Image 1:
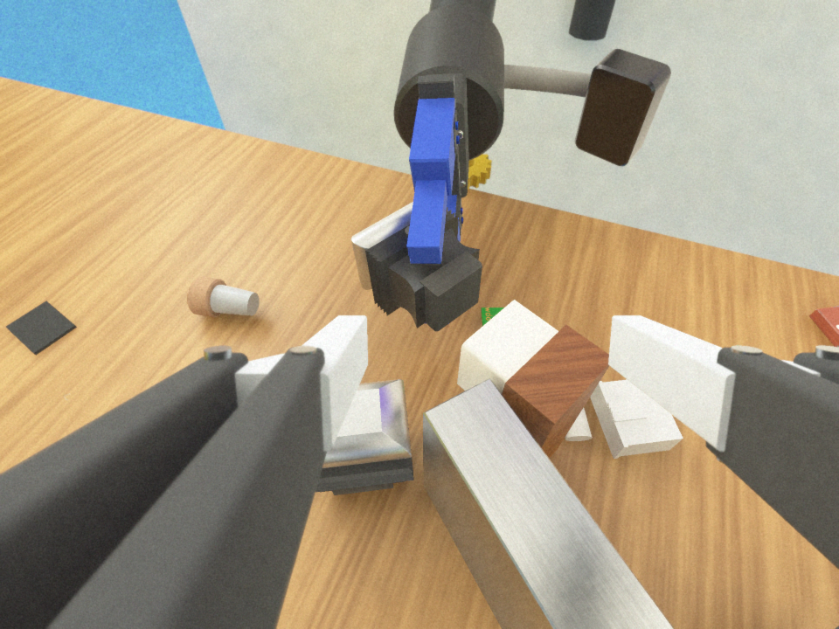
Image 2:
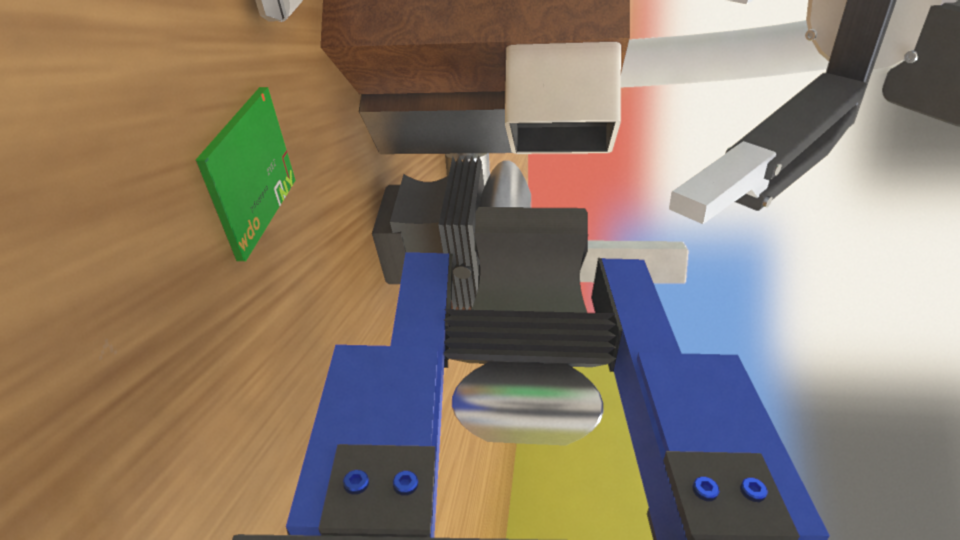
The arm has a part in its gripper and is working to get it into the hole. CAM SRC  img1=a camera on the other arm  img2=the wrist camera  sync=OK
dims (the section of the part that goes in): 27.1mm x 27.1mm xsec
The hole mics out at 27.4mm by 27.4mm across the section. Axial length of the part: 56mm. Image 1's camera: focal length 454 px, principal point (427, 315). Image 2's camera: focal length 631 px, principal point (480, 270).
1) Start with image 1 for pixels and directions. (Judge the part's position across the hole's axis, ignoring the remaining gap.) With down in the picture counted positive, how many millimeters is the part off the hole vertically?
-8 mm
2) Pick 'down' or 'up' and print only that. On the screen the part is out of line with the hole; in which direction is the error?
up
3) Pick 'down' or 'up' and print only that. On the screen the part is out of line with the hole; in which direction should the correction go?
down
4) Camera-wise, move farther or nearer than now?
Nearer
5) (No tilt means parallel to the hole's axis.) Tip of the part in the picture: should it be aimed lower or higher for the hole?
higher
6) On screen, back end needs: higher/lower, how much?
Lower, 3°
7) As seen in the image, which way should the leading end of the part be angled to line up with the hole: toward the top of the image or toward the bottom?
top
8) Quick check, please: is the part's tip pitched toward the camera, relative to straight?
Yes
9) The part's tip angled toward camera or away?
toward
